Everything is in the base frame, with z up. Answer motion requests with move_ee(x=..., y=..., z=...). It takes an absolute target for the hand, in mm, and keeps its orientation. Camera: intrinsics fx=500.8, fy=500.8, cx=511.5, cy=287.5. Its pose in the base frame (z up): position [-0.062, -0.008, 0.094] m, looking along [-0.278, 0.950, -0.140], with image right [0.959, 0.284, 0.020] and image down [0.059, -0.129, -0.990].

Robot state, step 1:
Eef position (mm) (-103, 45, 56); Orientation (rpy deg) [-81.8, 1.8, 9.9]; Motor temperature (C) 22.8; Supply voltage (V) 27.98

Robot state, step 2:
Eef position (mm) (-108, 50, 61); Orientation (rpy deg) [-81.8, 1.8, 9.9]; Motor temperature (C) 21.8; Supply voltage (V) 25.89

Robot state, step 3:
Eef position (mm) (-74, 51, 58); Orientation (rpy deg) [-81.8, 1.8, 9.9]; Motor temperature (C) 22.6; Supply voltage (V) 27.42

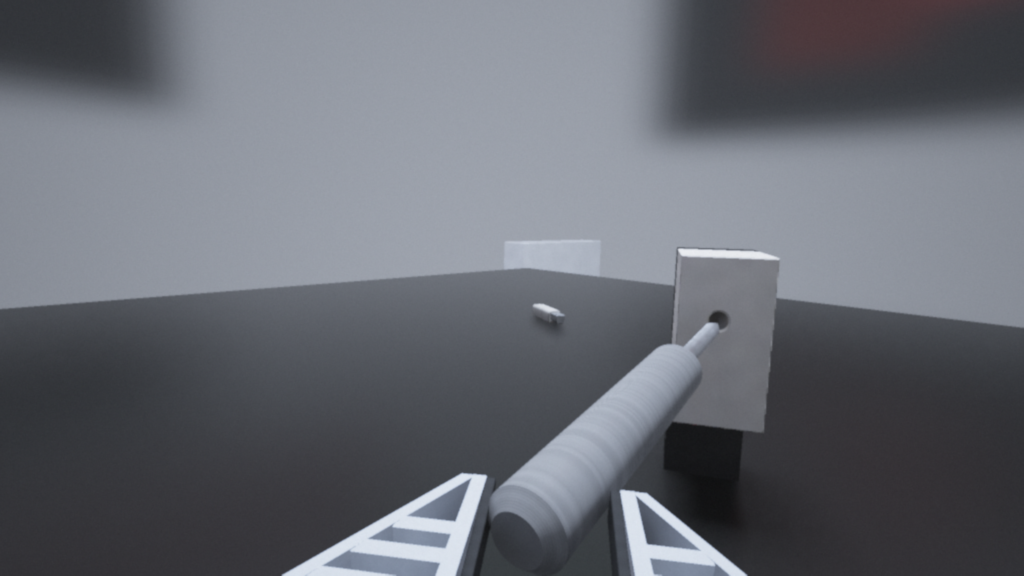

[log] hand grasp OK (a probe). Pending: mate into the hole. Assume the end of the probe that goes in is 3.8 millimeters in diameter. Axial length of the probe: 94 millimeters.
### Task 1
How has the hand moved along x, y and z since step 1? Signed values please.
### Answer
(29, 6, 2)
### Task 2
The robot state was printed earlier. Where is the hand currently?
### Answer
(-74, 51, 58)
